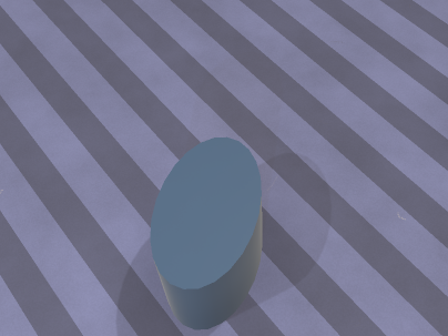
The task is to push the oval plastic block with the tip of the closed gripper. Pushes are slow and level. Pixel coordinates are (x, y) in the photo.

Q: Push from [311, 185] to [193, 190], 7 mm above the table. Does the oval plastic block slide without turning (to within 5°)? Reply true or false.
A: false

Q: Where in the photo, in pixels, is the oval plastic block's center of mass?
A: [211, 232]

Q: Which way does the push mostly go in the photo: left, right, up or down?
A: left
